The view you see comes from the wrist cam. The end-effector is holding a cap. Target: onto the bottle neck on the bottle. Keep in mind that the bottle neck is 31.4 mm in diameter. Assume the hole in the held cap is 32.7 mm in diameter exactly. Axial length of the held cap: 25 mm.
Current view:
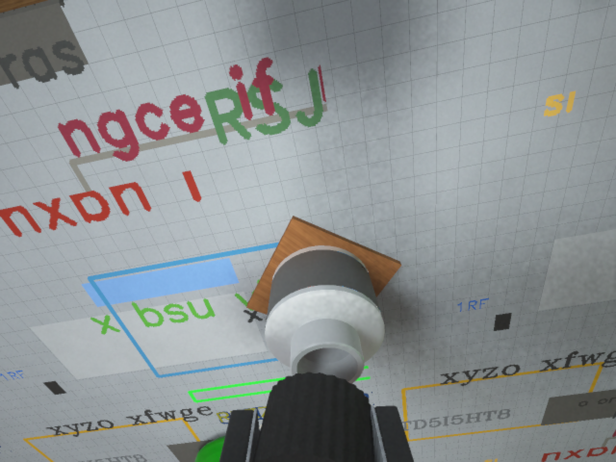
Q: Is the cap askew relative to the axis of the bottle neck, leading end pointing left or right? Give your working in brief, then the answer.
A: Leading end at (319, 405)
10 mm back along its center line: (316, 434)
If it were straight, that would be at (320, 434)
The difference has a component of 4.0 px left
At about 2.89 px/mm, that's 4.0 / 2.89 = 1.4 mm
Its rear end leans asin(1.4 / 10) = 8° that way, so its leading end points right
Final answer: Right
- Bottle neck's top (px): (327, 368)
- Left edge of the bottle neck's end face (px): (291, 370)
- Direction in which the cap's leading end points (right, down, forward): [0.13, -0.48, 0.87]
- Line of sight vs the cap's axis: 59 deg

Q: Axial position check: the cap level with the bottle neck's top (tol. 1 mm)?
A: No
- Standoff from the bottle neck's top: 15.5 mm
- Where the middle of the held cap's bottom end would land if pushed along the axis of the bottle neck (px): (317, 369)
